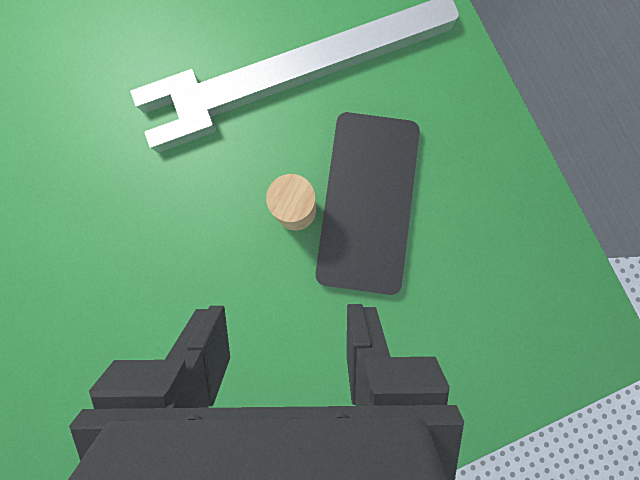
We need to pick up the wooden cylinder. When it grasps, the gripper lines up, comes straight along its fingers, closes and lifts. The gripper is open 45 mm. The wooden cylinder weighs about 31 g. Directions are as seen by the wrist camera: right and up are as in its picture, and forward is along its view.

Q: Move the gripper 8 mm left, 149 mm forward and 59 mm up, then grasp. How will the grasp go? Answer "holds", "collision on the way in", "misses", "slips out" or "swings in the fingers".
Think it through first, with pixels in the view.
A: Open fingertips: [266, 210] and [323, 209]
Their height above the table: 29 mm
Way in: clear.
The fingers overlap it by 26 mm from their tips.
Width at the pads: 35 mm
Once gripped, the pads press on it head-on.
Weight: about 31 g
Center of mass: [293, 204]
The pads can hold that.
Answer: holds

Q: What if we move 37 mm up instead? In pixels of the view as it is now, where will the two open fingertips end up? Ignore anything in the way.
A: [227, 235] and [346, 234]

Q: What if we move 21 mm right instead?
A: [282, 332] and [401, 331]
